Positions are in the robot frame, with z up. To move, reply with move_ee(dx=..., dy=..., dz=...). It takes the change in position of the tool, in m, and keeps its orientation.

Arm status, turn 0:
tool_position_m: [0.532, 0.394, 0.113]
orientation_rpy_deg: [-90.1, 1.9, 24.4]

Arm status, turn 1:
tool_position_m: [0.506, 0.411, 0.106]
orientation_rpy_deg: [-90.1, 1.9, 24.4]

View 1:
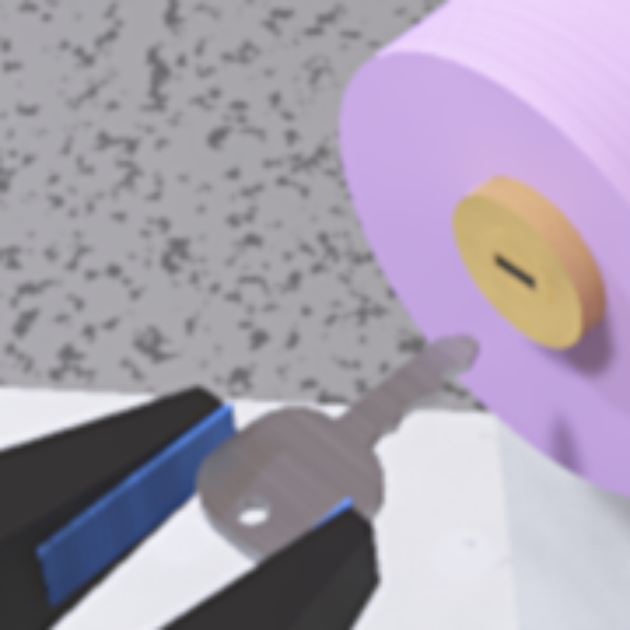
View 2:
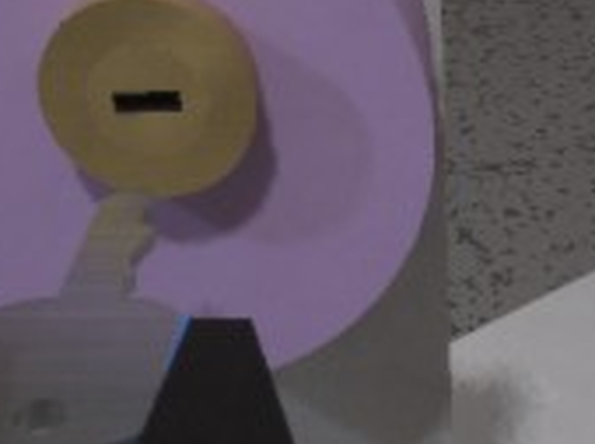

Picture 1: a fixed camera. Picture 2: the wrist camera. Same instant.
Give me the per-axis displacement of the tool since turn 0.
[-0.026, 0.017, -0.007]
